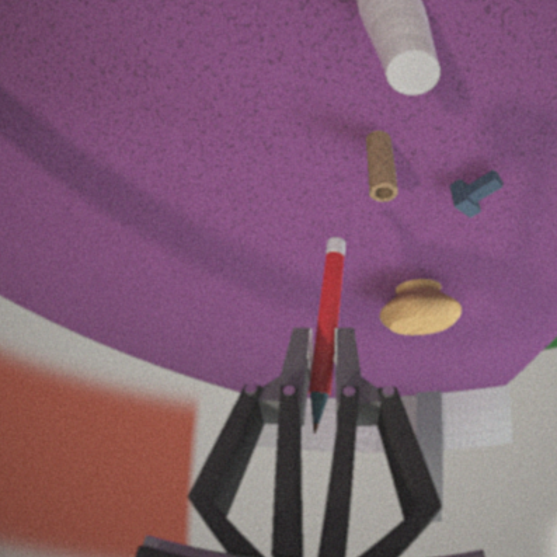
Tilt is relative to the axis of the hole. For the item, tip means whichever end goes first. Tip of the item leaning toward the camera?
No

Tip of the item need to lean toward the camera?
Yes

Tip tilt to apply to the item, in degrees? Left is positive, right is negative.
+4°

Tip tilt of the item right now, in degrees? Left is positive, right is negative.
-4°

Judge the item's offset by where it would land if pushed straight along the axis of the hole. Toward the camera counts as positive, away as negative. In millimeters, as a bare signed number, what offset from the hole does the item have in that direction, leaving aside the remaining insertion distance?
-9

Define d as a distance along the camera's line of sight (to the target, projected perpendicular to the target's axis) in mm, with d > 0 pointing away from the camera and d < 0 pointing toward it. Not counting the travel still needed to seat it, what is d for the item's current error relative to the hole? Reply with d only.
9

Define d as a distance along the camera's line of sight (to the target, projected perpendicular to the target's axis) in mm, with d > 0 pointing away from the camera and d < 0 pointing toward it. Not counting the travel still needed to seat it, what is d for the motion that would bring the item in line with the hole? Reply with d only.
-9

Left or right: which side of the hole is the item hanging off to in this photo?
left

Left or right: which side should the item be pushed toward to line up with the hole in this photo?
right

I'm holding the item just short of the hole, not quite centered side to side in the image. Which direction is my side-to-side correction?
Rightward.
